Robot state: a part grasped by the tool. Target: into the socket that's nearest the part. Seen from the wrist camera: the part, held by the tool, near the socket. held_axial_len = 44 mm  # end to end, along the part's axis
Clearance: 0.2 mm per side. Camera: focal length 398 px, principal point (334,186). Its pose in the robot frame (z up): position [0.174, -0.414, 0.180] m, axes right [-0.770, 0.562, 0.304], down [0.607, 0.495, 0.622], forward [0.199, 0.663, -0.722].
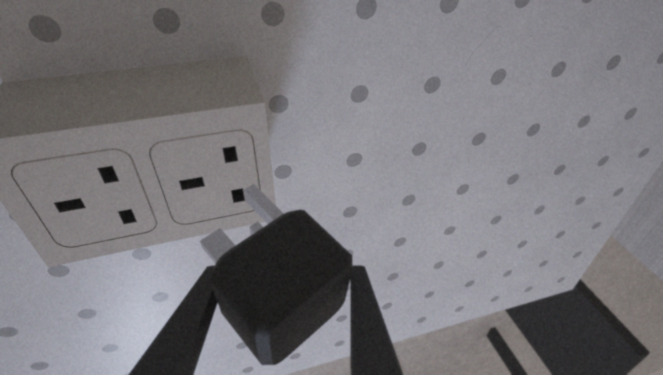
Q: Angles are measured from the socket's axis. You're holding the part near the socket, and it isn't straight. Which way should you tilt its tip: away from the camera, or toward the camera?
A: away
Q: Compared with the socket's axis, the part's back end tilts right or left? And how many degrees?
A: right, 27°
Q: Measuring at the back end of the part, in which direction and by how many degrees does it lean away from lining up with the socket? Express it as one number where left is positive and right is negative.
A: -27°
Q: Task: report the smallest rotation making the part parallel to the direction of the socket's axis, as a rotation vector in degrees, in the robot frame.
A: [23, 15, 0]
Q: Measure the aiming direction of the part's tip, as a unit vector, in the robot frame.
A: [0.25, -0.39, -0.88]
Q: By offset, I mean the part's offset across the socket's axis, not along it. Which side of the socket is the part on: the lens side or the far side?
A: the lens side
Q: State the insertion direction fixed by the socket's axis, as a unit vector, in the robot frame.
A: [0.00, 0.00, -1.00]
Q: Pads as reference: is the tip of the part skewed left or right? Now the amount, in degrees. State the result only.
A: left, 44°
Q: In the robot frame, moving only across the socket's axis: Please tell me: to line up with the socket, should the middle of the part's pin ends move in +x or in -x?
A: +x
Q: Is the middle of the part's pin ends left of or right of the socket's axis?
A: right
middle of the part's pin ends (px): (229,225)
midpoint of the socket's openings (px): (211,180)
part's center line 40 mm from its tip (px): (303,307)
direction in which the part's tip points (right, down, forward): [-0.68, -0.59, 0.43]
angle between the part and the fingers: 49°
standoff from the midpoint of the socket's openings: 31 mm
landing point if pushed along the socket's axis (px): (220,171)
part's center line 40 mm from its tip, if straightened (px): (245,324)
